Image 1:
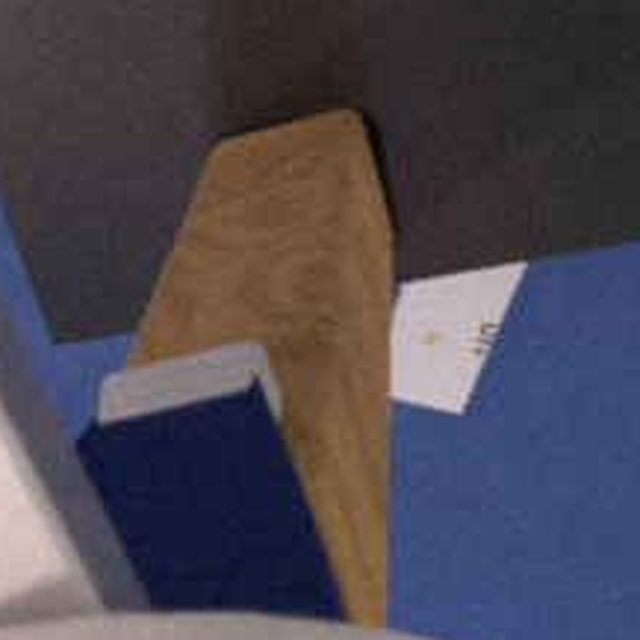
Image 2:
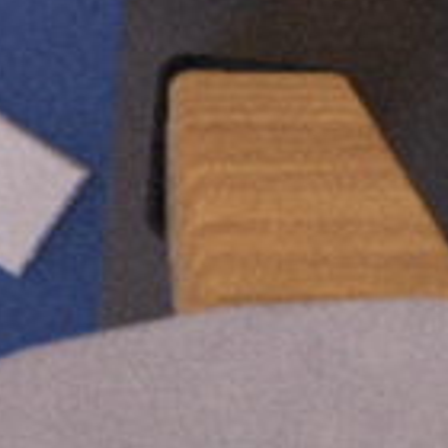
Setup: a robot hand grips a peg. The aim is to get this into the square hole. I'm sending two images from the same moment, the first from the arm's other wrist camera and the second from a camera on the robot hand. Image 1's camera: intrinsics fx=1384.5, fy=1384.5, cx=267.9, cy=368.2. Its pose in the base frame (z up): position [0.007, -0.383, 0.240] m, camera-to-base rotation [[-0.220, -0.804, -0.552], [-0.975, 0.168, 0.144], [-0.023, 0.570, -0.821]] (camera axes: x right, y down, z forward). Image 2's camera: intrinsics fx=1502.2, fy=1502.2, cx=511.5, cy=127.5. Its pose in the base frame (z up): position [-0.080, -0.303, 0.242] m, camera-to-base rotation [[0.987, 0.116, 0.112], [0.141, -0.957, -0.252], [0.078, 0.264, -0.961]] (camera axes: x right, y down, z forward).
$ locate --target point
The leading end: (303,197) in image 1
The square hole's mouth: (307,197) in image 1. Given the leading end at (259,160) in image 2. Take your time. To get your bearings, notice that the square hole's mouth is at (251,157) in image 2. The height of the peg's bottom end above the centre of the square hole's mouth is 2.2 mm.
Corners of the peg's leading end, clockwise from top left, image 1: (207,145), (357,105), (396,248), (252,283)
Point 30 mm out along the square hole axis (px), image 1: (307,298)
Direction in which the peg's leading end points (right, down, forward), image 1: [0.09, -0.44, 0.89]
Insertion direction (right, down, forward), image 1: [0.02, -0.57, 0.82]
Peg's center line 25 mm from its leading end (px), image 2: (276,217)
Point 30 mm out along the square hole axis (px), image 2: (228,230)
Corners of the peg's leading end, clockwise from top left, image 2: (169,72), (351,74), (344,243), (167,245)
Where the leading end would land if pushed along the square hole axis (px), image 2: (261,155)
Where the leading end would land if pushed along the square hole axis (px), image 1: (303,190)
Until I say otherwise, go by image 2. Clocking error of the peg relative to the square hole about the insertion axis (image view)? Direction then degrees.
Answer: CCW 4 deg
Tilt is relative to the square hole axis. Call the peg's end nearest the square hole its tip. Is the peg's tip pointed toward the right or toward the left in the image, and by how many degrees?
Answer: Toward the left, 9°
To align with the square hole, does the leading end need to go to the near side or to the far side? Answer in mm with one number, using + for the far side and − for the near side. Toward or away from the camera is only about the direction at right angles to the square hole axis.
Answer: 0.6
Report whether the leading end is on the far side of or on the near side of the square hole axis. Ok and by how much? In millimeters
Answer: Near side, 0.6 mm
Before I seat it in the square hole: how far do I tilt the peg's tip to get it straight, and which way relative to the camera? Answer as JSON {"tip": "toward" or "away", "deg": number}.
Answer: {"tip": "toward", "deg": 3}
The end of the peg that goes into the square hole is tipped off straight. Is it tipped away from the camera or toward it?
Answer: away
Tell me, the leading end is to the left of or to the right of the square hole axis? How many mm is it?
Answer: Right, 1.2 mm
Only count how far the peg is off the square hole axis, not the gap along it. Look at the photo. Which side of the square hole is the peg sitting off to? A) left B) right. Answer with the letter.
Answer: B
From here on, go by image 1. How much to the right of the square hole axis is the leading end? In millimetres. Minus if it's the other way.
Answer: -0.7
